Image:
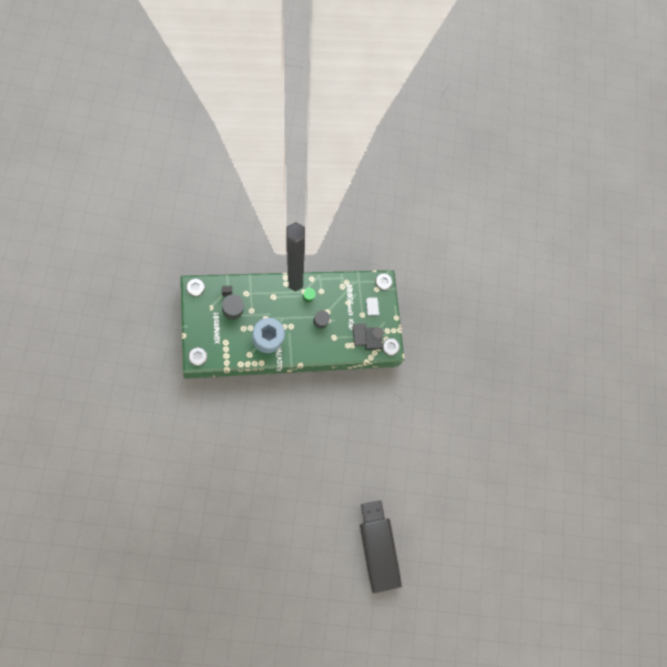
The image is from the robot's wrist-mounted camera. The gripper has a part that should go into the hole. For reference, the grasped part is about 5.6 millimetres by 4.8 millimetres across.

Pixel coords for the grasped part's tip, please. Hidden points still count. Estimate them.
(295, 283)
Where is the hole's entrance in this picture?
(269, 332)
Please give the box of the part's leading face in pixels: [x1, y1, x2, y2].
[287, 276, 303, 291]
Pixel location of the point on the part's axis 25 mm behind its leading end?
(295, 261)
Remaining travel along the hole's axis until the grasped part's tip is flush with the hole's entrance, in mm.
Can't tell exactly from nearly end-on: about 36 to 64 mm. A look from the side would help.
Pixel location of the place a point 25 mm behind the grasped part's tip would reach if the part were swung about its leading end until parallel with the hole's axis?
(305, 257)
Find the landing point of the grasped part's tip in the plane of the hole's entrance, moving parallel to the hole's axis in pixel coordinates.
(283, 316)
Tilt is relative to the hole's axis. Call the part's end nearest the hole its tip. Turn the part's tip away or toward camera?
toward
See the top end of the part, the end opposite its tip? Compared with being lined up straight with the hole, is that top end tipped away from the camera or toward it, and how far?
Toward the camera, 5 degrees.
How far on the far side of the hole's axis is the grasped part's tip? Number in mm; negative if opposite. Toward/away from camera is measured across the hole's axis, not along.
8
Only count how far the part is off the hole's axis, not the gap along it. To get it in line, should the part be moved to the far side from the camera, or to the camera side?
To the camera side, 8 mm.
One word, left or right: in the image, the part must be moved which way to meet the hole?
left
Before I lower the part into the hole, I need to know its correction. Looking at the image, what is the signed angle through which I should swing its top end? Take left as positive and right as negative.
-5°
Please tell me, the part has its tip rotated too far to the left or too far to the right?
Too far to the right.
